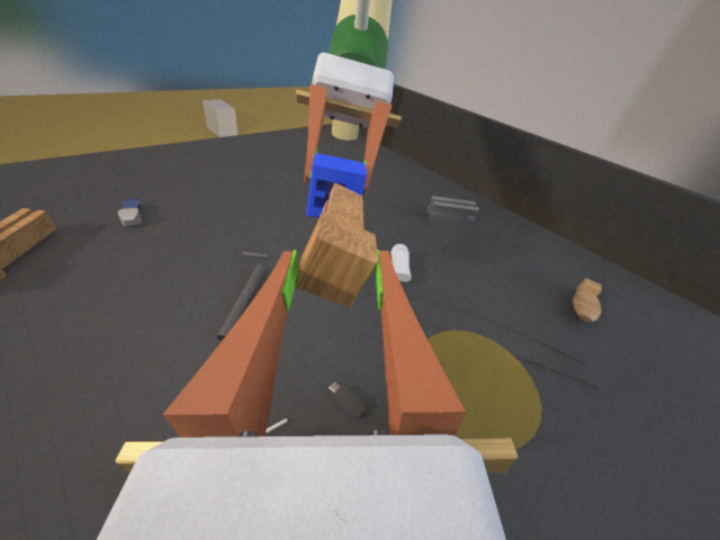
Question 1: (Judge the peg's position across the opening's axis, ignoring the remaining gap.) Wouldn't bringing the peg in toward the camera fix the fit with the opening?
No

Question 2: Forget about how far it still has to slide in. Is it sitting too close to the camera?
Yes

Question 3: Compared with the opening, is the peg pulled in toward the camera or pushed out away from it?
Pulled in

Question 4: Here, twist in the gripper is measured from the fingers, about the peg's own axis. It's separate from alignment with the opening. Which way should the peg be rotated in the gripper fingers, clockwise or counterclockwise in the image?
Counterclockwise

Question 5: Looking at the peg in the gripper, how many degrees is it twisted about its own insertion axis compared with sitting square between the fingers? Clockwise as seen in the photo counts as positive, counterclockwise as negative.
27°

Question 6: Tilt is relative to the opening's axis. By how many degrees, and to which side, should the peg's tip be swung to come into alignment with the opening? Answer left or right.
2 degrees, left

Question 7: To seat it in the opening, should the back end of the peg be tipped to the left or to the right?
right

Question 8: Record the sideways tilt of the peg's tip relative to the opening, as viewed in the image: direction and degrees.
Right, 2°

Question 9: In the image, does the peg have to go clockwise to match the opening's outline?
No.

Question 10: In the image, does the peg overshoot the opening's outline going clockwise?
Yes.

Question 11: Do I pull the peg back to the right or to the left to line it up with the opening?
left

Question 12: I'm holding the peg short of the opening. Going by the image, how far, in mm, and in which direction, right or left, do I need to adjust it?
11.6 mm, left
